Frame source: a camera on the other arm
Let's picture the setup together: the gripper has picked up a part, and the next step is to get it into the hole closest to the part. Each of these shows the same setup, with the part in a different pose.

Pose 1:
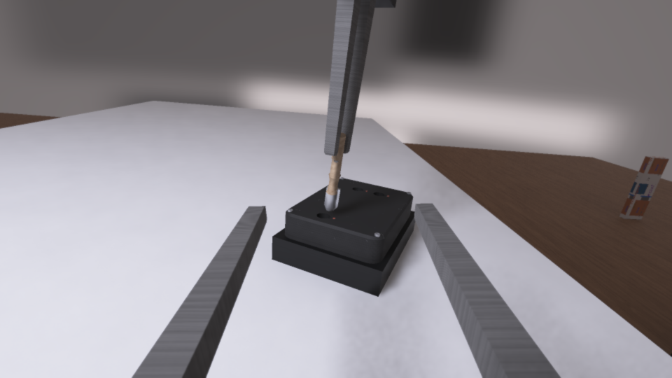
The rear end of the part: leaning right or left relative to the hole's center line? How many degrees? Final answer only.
Right, 4°

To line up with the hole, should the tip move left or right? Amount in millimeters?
Left, 4.4 mm

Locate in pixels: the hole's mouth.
[323, 215]

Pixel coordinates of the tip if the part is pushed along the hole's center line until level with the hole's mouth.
[328, 215]

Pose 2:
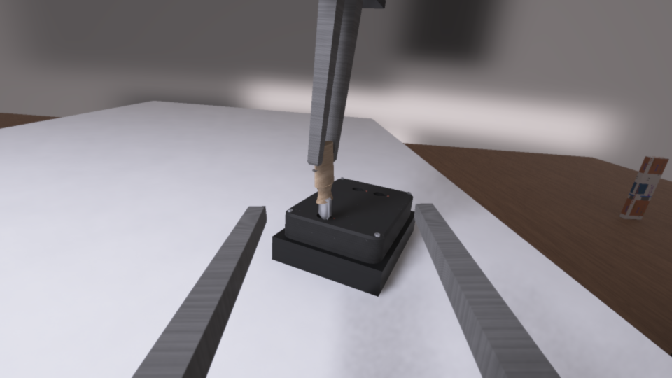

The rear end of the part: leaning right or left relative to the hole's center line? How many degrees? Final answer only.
Left, 5°

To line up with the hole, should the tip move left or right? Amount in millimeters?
Left, 1.6 mm

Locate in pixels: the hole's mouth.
[323, 215]

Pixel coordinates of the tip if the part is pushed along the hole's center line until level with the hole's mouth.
[324, 219]

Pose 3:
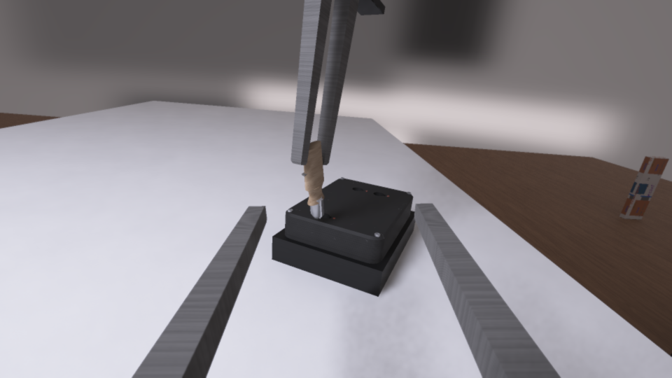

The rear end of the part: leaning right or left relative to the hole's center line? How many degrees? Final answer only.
Left, 6°

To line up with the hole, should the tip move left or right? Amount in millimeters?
Right, 4.7 mm

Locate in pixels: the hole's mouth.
[323, 215]

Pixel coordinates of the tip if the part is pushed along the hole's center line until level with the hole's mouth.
[316, 222]

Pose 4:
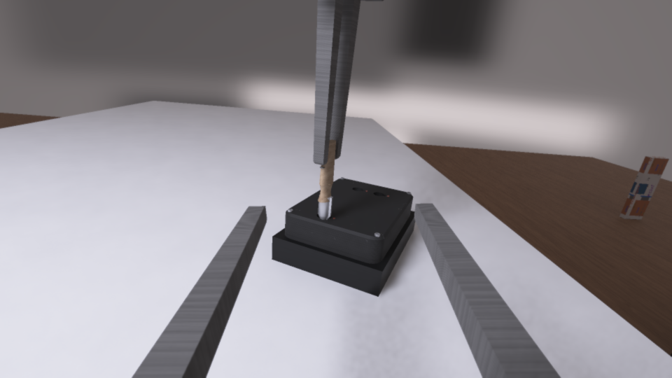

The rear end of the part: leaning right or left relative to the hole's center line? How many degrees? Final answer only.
0°

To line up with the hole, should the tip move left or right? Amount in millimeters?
Left, 0.3 mm

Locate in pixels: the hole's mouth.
[323, 215]

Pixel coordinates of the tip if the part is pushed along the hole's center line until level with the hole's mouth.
[323, 218]

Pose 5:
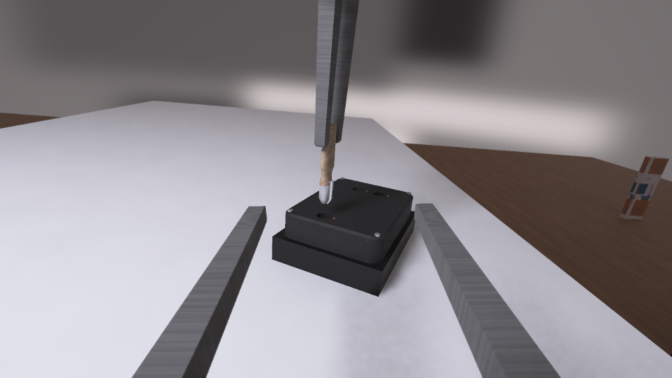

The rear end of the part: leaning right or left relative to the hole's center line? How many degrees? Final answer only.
0°

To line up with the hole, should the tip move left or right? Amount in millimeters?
0.0 mm

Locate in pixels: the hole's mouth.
[323, 215]

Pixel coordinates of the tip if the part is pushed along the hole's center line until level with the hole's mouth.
[323, 215]

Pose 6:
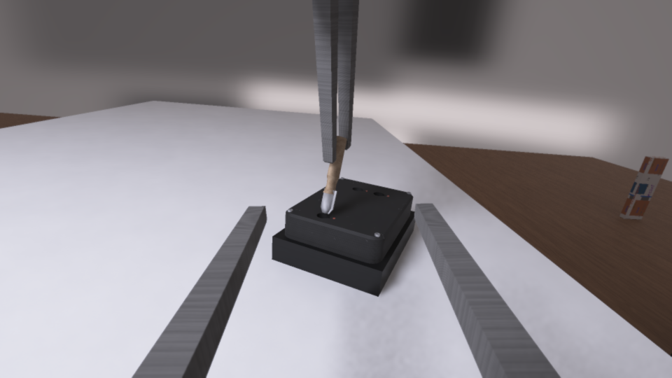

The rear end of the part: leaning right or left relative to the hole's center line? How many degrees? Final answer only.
Right, 8°

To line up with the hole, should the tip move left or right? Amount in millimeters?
Left, 1.4 mm

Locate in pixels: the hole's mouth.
[323, 215]

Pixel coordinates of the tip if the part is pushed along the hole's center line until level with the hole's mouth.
[325, 215]

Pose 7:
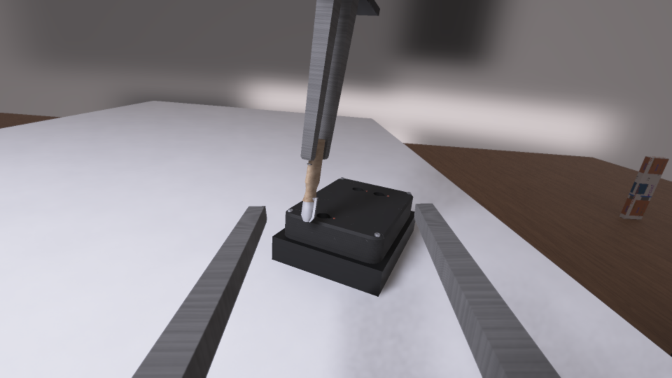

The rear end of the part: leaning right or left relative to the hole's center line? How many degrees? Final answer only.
Right, 5°

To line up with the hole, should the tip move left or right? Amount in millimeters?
Right, 12.7 mm

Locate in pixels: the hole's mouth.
[323, 215]

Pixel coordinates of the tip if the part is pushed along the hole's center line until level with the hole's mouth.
[306, 224]

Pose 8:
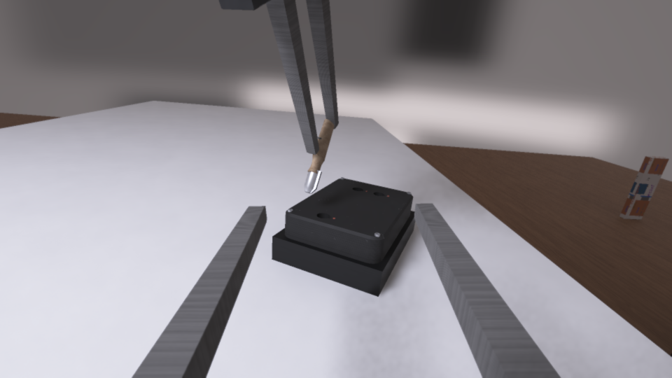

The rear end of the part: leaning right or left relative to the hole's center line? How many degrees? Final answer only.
Right, 13°

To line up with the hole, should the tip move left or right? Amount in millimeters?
Right, 13.8 mm

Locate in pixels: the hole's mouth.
[323, 215]

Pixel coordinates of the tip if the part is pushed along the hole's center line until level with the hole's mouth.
[306, 210]
